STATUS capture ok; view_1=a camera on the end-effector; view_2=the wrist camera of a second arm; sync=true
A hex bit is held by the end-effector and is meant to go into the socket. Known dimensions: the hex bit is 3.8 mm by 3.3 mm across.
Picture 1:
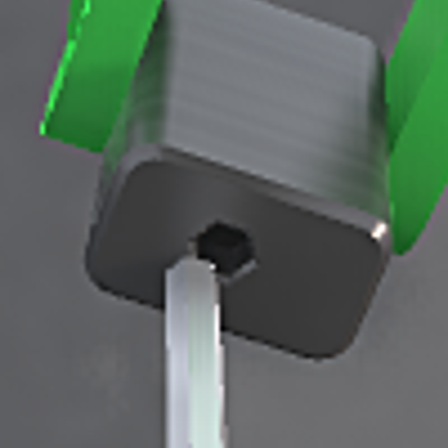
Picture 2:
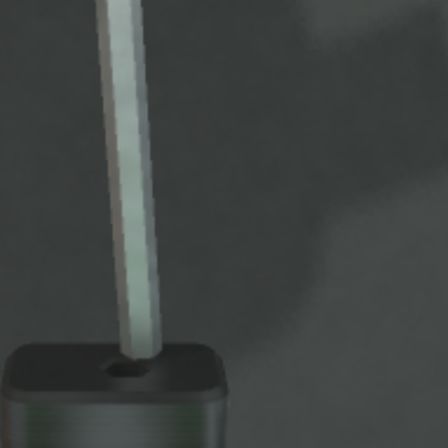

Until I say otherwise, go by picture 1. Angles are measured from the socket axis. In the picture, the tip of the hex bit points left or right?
left
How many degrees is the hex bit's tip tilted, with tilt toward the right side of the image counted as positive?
-4°
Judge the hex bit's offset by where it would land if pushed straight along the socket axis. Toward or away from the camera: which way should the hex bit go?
Toward the camera
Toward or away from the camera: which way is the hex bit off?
Away from the camera
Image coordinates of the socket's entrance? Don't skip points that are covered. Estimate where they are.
(222, 253)
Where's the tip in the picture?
(191, 277)
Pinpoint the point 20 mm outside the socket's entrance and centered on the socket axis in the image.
(209, 401)
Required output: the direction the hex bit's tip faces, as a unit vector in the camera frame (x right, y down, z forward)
[-0.03, -0.46, 0.89]
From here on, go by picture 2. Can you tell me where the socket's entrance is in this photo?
(126, 366)
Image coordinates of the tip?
(142, 353)
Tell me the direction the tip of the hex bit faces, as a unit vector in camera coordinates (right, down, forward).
[0.07, 0.93, 0.36]
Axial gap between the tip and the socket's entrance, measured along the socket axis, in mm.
0.3 mm
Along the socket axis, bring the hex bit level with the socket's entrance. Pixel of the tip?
(142, 356)
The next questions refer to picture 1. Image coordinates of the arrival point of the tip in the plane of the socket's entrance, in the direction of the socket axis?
(191, 275)
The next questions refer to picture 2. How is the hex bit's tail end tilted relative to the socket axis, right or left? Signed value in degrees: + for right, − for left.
-4
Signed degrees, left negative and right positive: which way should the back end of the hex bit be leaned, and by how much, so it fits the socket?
+4°
